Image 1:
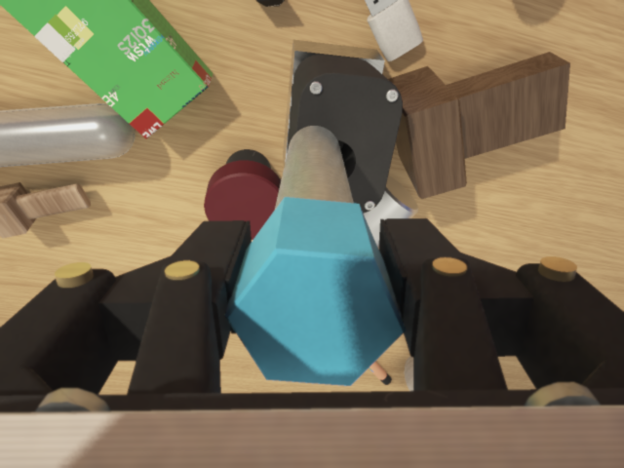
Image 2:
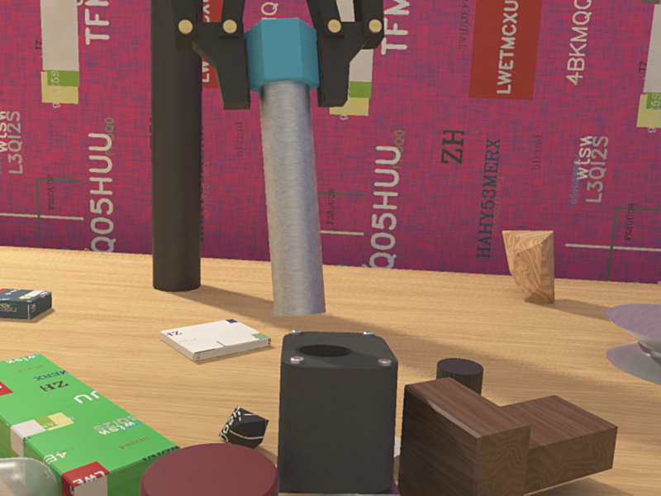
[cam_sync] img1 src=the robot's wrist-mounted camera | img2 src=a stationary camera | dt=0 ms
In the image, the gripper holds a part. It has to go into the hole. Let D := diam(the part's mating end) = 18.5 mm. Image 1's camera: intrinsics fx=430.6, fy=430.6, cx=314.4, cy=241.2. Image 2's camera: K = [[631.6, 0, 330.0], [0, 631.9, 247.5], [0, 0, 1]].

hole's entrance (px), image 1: (332, 162)
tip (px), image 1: (314, 151)
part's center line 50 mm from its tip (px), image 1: (314, 199)
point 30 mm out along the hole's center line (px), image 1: (343, 196)
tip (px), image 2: (300, 313)
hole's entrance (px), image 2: (325, 350)
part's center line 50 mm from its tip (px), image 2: (290, 175)
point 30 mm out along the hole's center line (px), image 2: (328, 264)
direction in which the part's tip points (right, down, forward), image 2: [0.07, 1.00, -0.03]
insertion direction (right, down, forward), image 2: [-0.04, 1.00, 0.07]
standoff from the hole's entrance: 11.3 mm
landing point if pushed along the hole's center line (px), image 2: (299, 345)
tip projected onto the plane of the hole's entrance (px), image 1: (311, 141)
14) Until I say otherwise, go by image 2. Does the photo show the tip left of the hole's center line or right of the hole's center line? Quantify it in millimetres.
left, 9.5 mm
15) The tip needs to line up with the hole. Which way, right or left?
right
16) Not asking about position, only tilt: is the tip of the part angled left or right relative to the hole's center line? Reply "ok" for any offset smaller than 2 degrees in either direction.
right
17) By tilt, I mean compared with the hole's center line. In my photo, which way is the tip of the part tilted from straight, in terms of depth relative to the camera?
Toward the camera
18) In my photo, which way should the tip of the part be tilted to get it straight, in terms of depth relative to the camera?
Away from the camera
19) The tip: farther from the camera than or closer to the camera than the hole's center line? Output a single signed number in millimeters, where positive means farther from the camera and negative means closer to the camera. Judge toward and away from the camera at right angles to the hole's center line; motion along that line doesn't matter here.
7.6
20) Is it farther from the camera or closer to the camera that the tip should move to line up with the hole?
closer
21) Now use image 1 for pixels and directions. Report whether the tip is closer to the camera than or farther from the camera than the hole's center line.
closer
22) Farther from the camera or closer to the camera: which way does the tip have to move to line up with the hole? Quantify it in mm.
farther, 11.0 mm
